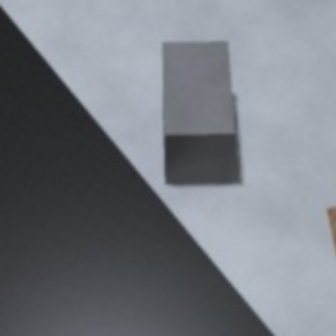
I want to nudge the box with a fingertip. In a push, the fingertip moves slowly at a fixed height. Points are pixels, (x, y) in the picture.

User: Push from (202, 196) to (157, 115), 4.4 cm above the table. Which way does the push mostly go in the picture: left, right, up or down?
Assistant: up

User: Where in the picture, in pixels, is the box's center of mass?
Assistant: (195, 114)

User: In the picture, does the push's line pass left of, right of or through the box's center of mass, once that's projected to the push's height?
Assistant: Left of it

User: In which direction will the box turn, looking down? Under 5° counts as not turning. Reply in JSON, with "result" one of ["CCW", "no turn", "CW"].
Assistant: {"result": "CW"}
